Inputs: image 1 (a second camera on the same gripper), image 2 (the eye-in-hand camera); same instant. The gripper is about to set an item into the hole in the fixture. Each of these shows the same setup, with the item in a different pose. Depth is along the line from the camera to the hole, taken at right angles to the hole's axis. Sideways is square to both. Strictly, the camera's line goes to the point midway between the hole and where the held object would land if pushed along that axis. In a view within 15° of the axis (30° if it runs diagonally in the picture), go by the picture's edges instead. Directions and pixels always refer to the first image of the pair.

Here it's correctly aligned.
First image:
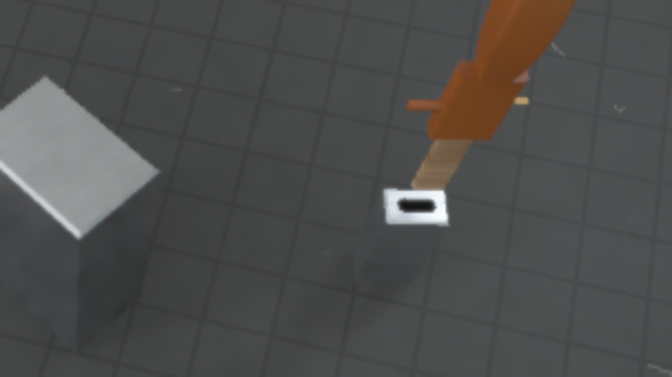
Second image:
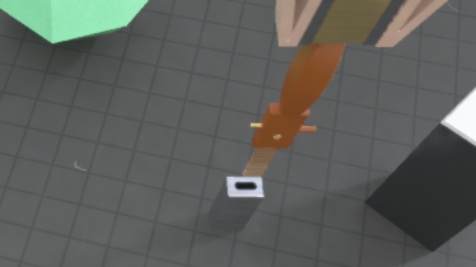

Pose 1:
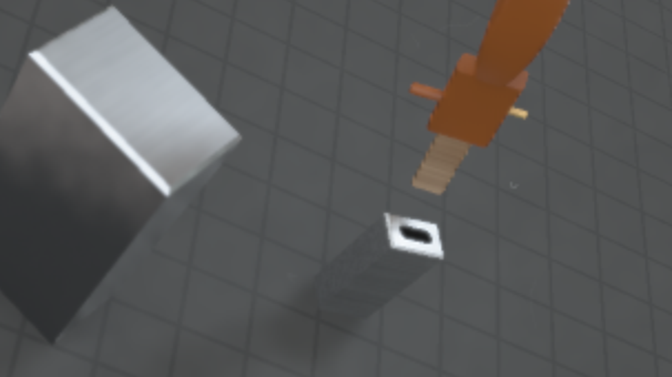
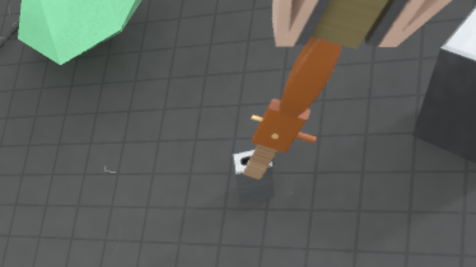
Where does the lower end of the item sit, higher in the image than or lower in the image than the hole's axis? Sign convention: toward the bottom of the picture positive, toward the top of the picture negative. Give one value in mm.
-4.5

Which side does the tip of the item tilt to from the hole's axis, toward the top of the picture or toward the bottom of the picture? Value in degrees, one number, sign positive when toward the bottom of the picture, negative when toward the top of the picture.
12

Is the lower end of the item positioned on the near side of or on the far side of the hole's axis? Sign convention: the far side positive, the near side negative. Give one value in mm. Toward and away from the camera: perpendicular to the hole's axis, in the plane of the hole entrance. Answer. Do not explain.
5.0

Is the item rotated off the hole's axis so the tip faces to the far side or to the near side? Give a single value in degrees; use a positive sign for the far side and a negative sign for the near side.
18
